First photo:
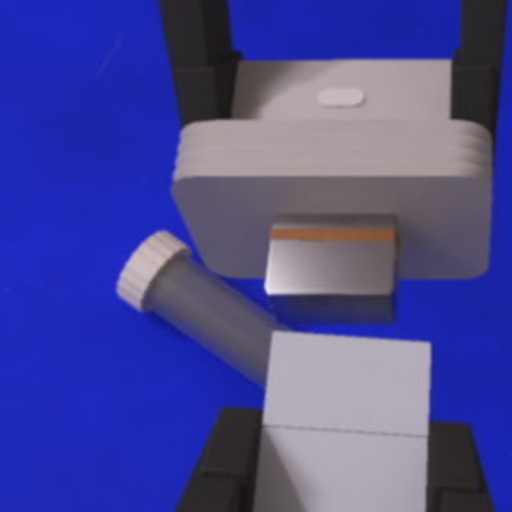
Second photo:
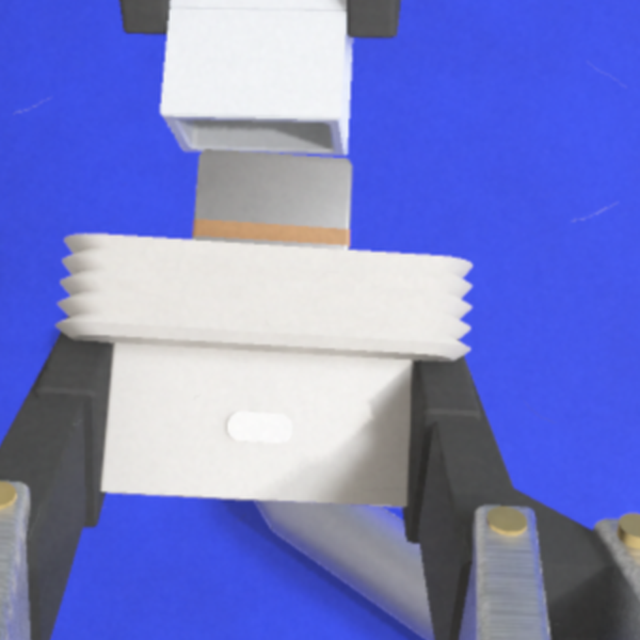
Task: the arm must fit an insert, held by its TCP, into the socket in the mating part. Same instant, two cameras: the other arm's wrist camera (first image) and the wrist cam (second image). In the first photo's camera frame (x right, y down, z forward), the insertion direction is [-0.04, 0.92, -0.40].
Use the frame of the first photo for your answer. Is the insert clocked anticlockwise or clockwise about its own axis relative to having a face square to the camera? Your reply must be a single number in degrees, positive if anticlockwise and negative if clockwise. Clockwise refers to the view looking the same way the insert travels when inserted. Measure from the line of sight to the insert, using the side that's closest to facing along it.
-10
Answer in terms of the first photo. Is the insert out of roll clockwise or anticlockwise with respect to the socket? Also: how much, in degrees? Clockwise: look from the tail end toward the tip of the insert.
clockwise, 8°
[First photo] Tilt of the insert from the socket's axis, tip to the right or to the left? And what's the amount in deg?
0°
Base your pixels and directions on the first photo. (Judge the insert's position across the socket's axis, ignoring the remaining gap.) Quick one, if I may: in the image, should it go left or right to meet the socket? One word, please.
right
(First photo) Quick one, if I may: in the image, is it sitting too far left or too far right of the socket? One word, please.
left
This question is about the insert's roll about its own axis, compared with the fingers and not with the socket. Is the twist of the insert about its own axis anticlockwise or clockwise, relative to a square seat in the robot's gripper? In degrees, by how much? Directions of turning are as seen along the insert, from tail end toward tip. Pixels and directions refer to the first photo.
0°
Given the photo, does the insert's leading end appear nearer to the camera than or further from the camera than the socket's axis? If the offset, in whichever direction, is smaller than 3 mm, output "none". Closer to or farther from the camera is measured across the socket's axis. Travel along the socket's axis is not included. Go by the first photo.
nearer
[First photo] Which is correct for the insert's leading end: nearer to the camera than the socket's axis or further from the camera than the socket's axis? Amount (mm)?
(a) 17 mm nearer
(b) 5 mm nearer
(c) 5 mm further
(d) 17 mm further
b
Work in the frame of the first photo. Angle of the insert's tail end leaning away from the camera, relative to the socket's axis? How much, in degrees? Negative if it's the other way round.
1
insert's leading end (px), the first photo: (331, 309)
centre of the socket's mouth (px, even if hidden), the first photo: (350, 356)
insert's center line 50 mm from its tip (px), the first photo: (349, 97)
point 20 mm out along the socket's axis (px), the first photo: (357, 263)
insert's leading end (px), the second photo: (276, 165)
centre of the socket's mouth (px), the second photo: (257, 136)
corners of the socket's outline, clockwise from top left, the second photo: (176, 120), (327, 123), (333, 151), (192, 148)
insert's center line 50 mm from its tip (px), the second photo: (255, 491)
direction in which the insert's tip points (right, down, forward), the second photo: [0.05, -0.98, 0.21]
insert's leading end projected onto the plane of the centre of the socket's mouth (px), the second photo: (278, 125)
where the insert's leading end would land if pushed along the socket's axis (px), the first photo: (329, 342)
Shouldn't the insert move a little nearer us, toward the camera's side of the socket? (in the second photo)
No
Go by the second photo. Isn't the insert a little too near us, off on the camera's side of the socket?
Yes
